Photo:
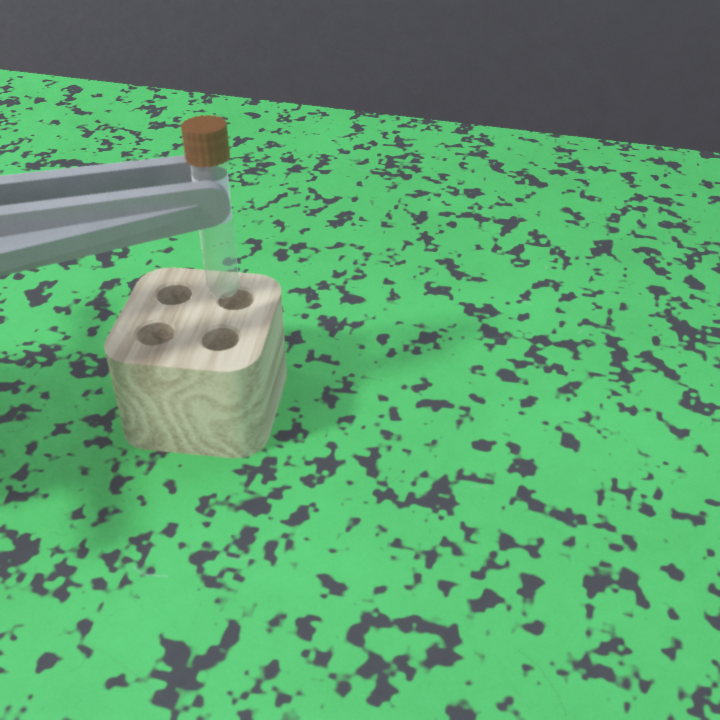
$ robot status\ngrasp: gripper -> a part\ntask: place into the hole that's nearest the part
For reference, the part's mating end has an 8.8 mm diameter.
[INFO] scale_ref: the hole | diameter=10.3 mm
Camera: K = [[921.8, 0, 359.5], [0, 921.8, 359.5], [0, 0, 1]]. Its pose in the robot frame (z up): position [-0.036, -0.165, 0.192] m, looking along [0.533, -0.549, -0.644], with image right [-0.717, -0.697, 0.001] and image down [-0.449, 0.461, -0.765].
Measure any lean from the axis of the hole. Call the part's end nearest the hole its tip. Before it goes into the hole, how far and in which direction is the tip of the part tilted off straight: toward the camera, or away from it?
2.5° toward the camera

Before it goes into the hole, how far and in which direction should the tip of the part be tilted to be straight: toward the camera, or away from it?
2.5° away from the camera

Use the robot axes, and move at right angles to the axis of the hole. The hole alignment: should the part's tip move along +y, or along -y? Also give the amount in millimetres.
+y, 4.9 mm

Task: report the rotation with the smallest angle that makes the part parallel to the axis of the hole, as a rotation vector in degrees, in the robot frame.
[-1, -2, 0]

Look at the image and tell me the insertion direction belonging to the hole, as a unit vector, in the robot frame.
[0.00, 0.00, -1.00]

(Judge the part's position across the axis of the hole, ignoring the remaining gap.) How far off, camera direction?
4.9 mm too far from the camera.

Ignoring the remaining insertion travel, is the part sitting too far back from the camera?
Yes.

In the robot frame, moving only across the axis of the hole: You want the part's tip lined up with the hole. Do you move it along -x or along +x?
-x

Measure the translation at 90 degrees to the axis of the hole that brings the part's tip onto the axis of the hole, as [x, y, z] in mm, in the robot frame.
[-2.6, 4.9, 0.0]

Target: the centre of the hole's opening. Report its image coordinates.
(220, 337)

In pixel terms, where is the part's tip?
(224, 295)

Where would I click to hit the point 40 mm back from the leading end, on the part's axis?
(208, 159)

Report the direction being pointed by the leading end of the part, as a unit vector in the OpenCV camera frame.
[0.01, 0.79, 0.61]

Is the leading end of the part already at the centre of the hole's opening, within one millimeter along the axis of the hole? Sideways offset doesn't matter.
no

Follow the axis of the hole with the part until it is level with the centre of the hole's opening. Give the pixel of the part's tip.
(228, 325)

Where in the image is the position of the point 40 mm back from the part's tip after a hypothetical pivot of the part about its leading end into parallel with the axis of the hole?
(209, 163)
